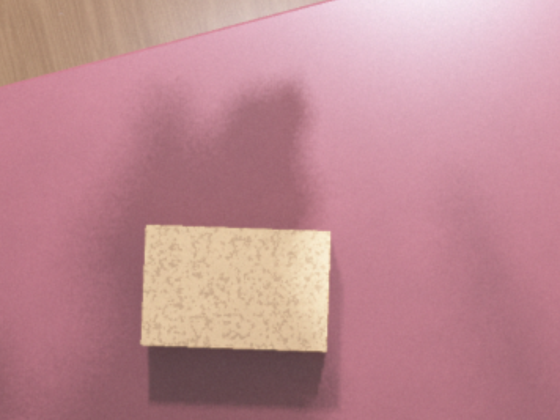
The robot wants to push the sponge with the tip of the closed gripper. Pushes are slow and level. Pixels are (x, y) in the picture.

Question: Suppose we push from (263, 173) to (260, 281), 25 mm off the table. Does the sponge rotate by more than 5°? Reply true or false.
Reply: true
